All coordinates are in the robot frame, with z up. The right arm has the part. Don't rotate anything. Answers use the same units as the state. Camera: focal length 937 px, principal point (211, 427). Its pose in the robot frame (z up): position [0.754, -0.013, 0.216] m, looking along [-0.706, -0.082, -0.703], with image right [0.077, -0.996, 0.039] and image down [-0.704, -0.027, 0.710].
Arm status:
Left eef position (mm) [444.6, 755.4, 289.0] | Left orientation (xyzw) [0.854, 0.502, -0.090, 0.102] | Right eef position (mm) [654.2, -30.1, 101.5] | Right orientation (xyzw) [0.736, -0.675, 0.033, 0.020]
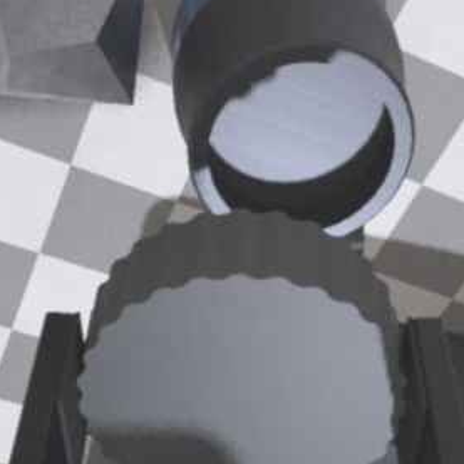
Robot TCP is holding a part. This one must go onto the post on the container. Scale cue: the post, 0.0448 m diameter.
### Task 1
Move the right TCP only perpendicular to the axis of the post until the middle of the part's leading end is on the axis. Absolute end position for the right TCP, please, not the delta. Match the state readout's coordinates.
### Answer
[663.8, -43.6, 101.5]
